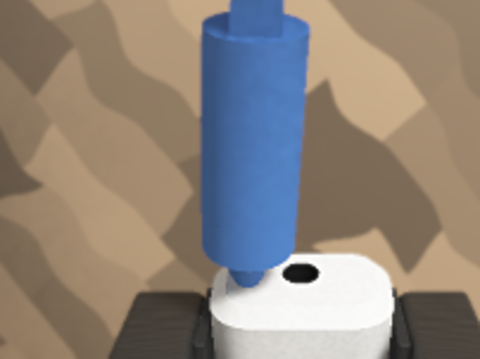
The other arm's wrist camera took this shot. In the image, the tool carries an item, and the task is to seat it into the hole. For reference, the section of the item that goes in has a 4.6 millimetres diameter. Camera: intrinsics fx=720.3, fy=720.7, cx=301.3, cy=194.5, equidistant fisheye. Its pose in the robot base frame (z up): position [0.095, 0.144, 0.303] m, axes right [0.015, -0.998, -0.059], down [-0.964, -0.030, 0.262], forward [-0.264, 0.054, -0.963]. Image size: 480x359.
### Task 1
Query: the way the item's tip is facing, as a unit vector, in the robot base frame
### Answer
[-0.96, 0.07, -0.27]
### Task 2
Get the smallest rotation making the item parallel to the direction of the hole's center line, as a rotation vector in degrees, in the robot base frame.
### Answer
[-1, 2, 4]
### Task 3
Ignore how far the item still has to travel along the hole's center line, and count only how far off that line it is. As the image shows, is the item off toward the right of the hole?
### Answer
No
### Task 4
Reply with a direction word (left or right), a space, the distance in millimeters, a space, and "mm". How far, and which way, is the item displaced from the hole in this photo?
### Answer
left 7.2 mm
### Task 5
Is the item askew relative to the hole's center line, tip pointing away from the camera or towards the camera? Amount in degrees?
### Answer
Away, 2°
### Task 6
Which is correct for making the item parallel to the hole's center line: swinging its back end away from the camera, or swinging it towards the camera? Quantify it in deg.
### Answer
Away, 2°
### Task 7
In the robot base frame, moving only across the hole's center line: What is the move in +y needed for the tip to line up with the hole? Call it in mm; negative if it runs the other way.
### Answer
-7.0
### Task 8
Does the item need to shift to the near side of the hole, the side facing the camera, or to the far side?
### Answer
far
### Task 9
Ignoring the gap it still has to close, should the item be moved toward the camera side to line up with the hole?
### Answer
No
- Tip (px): (247, 279)
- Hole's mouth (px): (301, 273)
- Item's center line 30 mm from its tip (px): (254, 64)
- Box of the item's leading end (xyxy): [234, 272, 259, 287]
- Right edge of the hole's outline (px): (320, 272)
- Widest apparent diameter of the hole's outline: 38 px
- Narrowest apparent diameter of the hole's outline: 22 px
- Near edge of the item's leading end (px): (246, 287)
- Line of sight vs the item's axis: 52°
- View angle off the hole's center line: 55°
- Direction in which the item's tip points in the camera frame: [-0.07, 0.85, 0.52]
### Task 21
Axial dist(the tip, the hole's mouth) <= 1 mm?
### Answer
Yes
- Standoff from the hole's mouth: 0.3 mm
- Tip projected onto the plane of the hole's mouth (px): (247, 281)
